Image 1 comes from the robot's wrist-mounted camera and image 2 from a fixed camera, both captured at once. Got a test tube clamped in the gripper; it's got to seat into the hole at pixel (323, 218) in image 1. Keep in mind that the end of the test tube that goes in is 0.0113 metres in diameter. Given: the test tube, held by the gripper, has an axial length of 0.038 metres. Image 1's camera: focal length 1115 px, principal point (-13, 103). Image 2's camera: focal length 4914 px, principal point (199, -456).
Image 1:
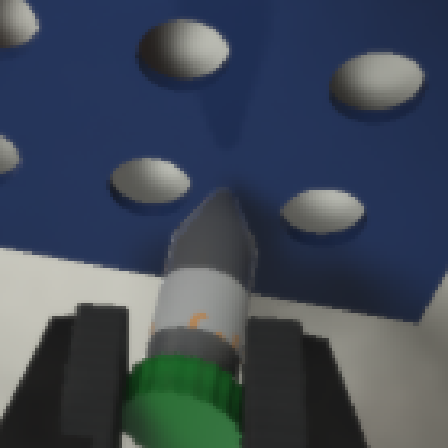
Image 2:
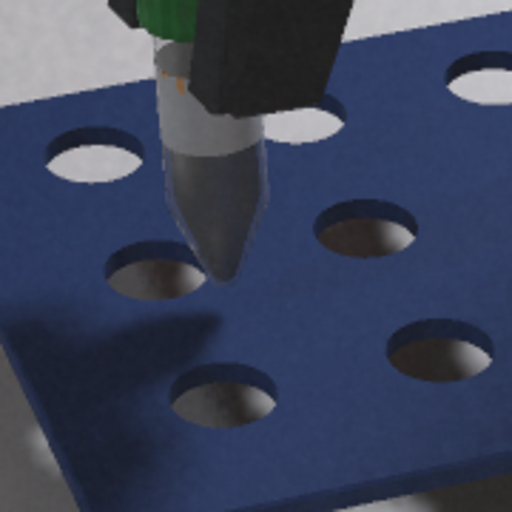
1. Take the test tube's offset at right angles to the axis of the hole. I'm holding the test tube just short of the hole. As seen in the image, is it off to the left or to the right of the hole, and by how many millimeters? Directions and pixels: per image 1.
To the left, 13.5 mm
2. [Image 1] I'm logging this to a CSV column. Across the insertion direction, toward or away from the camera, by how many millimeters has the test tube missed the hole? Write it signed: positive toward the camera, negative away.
8.8
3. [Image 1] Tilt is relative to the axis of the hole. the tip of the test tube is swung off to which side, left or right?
right
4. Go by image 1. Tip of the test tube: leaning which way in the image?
Right
